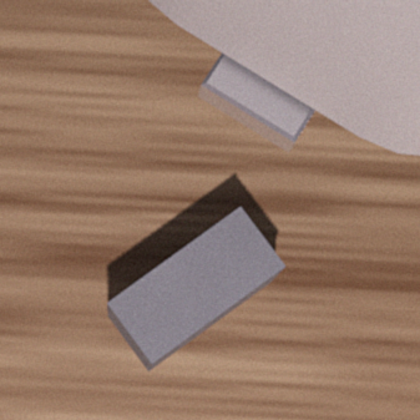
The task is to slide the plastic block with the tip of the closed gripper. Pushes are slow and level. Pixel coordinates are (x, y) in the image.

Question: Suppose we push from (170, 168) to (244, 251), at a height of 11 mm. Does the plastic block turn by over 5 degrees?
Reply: Yes
